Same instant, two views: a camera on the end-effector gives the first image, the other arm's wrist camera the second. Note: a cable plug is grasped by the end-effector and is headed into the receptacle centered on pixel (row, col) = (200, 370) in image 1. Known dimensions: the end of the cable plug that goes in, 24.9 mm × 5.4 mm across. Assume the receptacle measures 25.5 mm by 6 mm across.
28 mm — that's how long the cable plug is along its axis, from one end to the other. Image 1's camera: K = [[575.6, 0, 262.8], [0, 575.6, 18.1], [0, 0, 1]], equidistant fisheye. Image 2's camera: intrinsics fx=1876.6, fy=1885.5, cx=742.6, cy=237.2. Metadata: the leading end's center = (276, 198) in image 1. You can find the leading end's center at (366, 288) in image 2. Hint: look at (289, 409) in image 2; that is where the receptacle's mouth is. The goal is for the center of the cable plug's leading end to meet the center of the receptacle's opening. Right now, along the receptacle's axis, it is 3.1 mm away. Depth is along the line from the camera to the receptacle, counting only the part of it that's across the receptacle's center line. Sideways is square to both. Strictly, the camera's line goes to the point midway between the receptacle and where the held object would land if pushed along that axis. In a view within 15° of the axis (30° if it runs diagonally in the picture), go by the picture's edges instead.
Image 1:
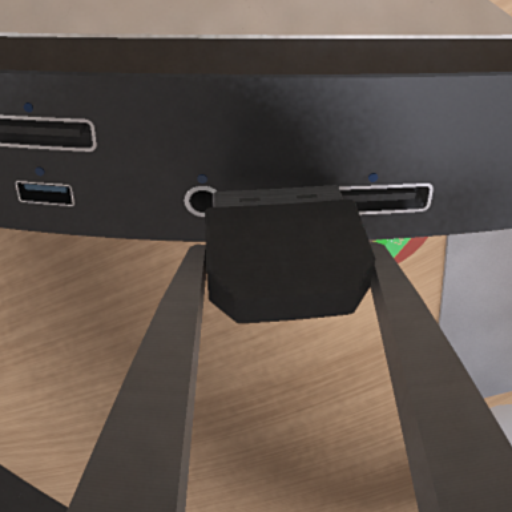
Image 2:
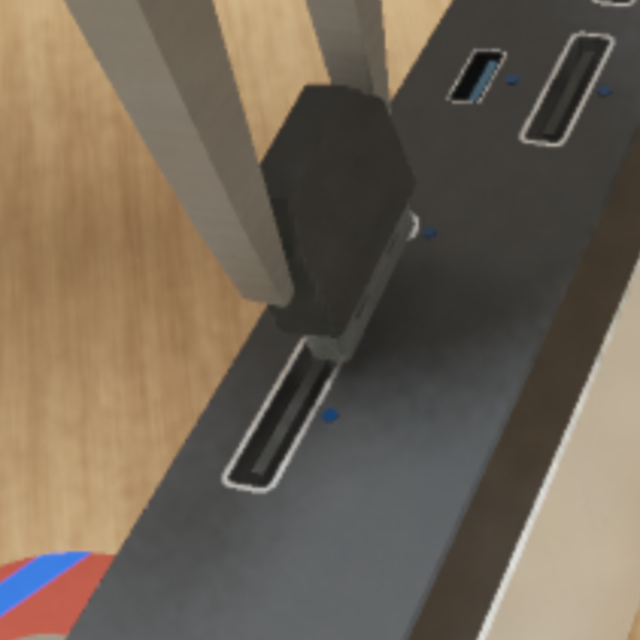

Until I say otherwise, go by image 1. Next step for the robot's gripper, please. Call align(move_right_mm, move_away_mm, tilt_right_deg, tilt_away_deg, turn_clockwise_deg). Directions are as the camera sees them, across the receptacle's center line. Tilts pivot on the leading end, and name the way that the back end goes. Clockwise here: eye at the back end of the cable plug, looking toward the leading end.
align(18.6, 7.0, -4, -5, 0)

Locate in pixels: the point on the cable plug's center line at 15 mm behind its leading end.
(286, 251)

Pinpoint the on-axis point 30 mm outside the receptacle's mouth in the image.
(400, 300)

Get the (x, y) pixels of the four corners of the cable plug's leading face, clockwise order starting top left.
(212, 190), (339, 183), (336, 204), (213, 211)

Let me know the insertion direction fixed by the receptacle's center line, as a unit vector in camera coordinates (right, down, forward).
[-0.01, -0.30, 0.95]

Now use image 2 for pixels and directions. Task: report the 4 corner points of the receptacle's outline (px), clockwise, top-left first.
(308, 335), (349, 341), (267, 489), (224, 481)

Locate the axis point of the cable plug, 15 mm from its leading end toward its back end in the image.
(331, 213)

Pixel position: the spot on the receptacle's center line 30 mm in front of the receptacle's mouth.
(231, 241)

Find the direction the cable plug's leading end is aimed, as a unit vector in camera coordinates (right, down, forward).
[0.15, 0.67, 0.73]

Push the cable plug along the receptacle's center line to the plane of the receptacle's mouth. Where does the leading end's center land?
(370, 304)

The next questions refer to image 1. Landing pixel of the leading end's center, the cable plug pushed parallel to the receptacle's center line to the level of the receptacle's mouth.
(275, 189)

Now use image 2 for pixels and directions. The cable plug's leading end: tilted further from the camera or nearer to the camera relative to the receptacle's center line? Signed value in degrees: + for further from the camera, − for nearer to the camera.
1

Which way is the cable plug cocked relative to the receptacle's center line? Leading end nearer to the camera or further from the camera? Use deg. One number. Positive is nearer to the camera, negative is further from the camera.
-1
